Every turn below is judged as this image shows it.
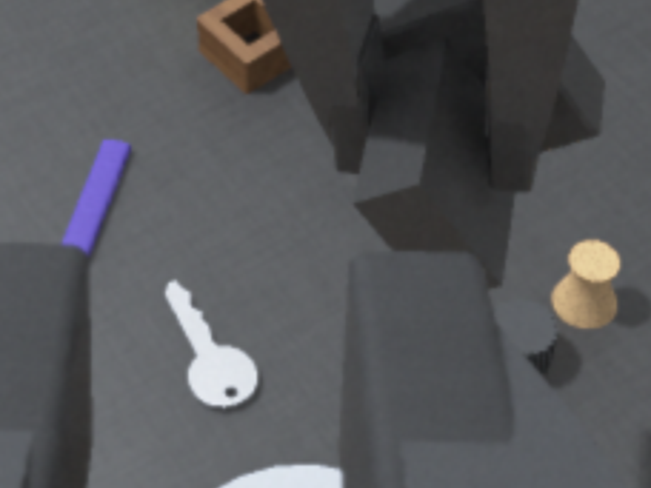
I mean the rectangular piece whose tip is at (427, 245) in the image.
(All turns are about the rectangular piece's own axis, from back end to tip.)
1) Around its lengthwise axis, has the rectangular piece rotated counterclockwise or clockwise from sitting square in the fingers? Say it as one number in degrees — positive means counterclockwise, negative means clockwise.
28
